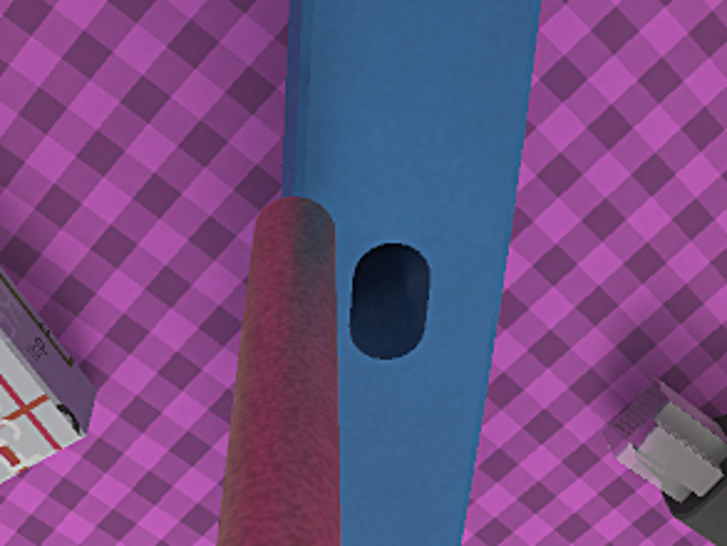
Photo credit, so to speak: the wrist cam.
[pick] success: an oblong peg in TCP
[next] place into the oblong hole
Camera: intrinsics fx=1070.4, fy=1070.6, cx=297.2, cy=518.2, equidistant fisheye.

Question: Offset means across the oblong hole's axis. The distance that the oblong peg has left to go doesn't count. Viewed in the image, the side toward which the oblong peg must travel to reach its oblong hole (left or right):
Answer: Right
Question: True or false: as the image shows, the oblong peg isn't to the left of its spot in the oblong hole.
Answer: False
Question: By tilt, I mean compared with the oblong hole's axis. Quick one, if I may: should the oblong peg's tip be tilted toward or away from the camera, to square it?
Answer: Away
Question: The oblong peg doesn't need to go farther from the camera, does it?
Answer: Yes, it does.
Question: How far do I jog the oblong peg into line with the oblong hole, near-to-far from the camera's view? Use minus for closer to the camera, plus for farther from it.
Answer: +9.1 mm
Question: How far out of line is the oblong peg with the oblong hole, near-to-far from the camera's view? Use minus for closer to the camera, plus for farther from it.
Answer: -9.1 mm
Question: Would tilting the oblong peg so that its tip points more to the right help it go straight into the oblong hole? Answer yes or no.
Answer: no
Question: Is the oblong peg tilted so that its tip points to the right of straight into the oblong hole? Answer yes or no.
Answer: yes
